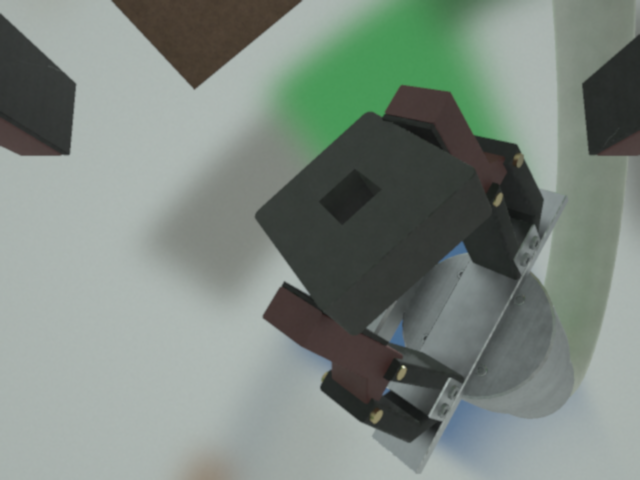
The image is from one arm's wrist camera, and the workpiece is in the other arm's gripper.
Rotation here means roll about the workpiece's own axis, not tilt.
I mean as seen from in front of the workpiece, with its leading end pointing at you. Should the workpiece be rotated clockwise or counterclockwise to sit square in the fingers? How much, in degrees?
counterclockwise, 16°
